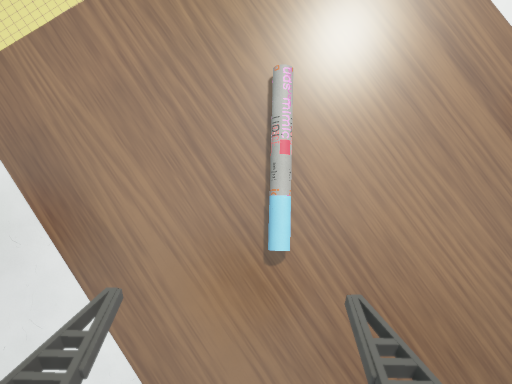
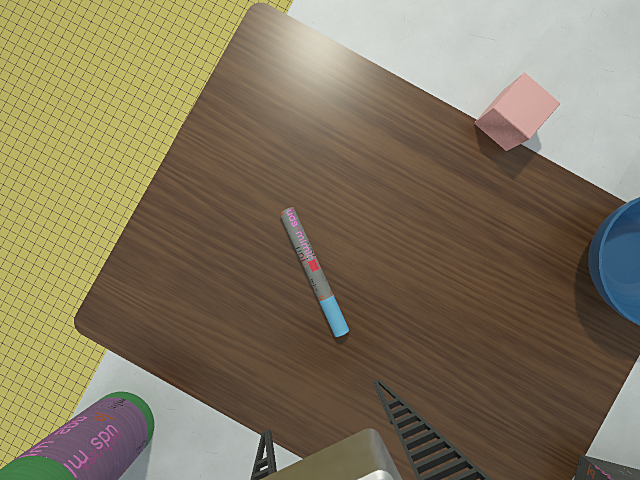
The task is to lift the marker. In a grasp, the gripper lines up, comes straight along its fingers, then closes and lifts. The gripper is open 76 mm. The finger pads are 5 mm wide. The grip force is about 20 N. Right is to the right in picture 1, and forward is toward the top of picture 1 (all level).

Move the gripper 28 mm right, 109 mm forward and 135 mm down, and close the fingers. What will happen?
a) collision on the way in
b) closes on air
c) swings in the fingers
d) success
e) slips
d
